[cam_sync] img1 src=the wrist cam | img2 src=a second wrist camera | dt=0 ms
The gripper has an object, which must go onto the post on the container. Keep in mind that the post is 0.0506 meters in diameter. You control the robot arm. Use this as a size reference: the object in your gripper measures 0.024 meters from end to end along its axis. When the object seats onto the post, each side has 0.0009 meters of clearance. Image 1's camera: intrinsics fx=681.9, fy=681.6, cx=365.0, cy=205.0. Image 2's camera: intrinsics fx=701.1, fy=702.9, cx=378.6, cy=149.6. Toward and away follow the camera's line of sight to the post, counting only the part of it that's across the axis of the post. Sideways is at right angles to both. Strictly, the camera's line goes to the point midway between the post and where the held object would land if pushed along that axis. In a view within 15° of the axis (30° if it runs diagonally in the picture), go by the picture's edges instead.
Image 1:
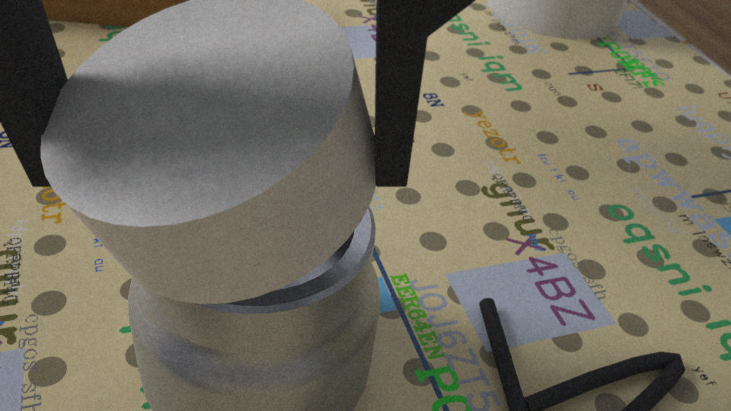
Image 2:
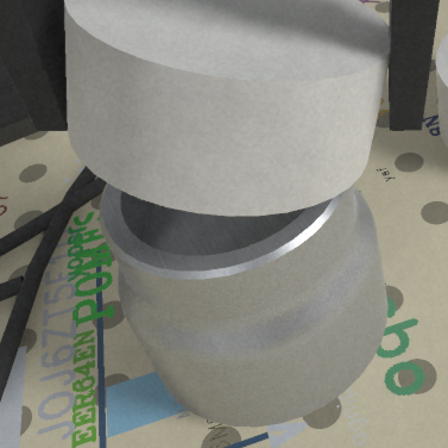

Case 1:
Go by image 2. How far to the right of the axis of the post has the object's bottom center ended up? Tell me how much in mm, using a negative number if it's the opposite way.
3

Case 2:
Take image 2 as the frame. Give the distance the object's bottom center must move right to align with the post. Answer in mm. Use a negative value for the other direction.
-3

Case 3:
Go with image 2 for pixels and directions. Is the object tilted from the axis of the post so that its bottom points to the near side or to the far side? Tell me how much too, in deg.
near side, 5.2°

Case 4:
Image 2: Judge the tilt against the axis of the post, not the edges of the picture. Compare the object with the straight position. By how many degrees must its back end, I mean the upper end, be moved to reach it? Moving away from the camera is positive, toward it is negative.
-5.2°

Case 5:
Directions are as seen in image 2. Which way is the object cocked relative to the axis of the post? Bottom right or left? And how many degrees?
left, 19.9°

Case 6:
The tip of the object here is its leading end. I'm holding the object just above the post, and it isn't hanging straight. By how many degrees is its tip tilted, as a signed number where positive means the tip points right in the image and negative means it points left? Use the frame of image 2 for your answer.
-19.9°

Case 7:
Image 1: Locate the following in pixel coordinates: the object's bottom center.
(242, 180)

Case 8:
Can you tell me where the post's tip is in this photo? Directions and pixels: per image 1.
(257, 217)

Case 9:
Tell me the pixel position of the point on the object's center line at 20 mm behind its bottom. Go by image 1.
(204, 110)

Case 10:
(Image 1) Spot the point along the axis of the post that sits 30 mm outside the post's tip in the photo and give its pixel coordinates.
(257, 96)

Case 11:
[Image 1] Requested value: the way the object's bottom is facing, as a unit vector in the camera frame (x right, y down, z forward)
[0.19, 0.59, 0.78]

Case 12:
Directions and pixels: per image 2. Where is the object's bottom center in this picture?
(226, 130)

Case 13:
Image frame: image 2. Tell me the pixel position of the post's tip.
(224, 175)

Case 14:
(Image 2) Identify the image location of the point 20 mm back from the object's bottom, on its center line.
(236, 33)

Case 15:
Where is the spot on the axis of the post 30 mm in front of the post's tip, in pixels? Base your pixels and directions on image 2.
(181, 50)

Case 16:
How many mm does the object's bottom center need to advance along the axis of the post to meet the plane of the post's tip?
11 mm

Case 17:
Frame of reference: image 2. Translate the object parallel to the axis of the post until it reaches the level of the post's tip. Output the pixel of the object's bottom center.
(239, 170)

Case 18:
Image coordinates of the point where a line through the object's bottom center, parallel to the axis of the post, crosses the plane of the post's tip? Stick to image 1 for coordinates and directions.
(242, 220)

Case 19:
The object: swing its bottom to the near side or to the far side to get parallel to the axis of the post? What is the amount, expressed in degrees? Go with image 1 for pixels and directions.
near side, 9.7°

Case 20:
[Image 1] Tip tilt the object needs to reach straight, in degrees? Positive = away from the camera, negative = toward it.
-9.7°
